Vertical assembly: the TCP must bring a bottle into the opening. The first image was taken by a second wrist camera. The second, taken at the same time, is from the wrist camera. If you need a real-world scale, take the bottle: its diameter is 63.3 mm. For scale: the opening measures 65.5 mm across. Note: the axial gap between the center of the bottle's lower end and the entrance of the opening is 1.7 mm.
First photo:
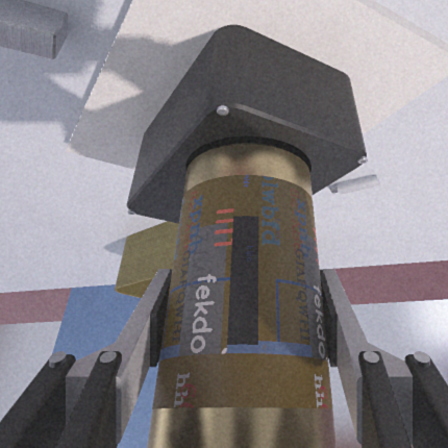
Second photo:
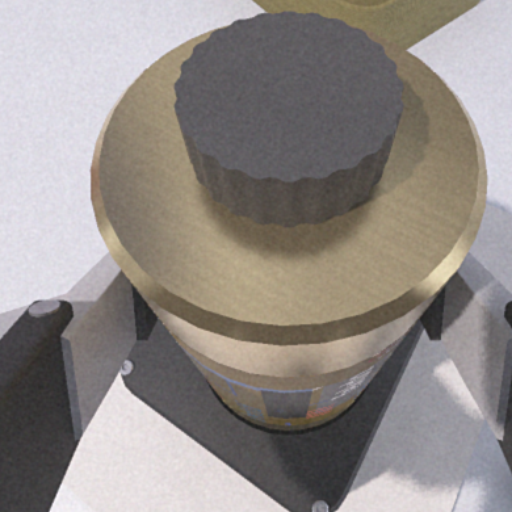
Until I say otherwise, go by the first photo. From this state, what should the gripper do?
It's lined up and straight, so guide it straight in.

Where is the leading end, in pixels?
(248, 173)

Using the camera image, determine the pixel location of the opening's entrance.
(248, 170)

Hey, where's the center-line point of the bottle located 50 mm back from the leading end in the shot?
(246, 279)

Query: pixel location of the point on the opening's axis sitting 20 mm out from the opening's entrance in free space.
(248, 208)

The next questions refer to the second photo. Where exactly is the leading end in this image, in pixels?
(288, 333)

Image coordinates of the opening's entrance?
(288, 334)

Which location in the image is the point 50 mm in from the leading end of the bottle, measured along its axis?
(288, 284)

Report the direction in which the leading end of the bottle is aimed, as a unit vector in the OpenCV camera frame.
[0.00, 0.54, 0.84]

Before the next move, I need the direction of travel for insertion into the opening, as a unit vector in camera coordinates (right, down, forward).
[0.00, 0.54, 0.84]

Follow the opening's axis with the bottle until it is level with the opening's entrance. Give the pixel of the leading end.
(288, 334)

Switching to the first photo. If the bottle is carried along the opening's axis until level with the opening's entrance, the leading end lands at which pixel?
(248, 170)
